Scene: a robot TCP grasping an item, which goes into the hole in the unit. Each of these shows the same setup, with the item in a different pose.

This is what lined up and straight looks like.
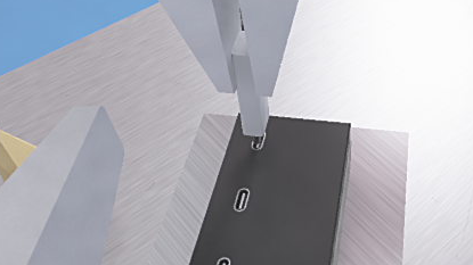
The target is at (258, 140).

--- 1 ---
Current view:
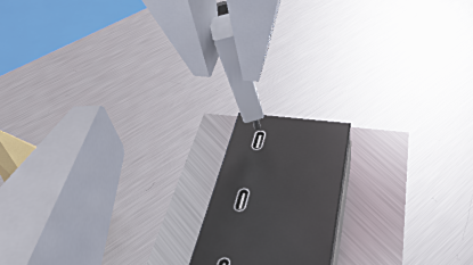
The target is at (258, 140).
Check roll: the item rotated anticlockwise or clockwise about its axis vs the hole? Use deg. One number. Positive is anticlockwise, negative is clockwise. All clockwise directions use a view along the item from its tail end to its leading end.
22
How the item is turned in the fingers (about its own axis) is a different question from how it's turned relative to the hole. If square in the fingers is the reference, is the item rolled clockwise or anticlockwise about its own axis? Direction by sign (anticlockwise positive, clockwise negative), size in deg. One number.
22
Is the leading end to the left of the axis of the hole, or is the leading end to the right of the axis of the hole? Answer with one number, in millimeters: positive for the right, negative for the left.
-0.1
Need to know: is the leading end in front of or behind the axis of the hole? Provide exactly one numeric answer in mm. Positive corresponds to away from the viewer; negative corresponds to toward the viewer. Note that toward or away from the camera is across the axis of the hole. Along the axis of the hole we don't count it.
2.3
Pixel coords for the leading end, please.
(256, 122)
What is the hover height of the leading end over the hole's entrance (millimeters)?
7.5 mm

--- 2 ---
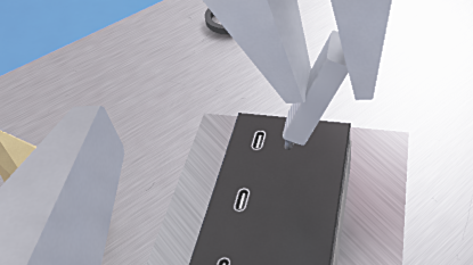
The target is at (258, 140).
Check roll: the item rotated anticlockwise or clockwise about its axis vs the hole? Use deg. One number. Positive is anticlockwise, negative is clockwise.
1
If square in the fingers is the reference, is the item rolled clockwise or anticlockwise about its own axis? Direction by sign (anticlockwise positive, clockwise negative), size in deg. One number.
-1
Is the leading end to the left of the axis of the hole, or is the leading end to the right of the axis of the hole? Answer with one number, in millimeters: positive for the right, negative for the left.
10.7
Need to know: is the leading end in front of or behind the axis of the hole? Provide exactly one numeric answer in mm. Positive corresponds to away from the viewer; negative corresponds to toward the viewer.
-23.8
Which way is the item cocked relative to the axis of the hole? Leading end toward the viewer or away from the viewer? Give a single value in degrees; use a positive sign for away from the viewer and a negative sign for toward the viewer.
8
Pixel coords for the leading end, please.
(289, 140)
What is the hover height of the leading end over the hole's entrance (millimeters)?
24.8 mm
